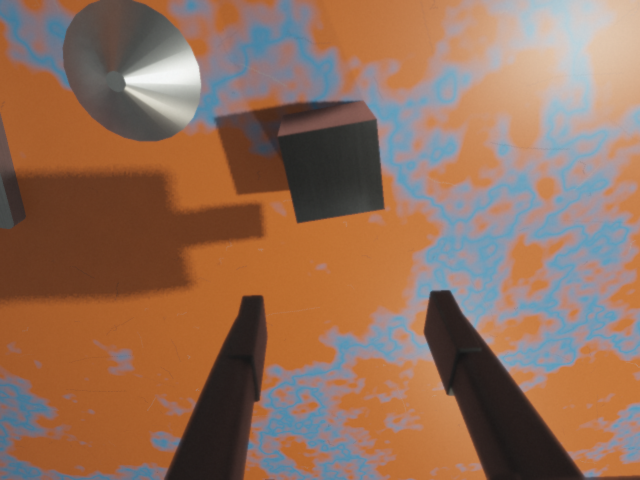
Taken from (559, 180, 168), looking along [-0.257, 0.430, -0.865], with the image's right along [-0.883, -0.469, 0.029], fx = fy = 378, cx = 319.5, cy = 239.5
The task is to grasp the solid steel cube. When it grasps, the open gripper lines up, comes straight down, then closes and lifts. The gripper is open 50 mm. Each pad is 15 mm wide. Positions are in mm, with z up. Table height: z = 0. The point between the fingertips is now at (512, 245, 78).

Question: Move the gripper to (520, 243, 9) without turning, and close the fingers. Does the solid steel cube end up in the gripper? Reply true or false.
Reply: false
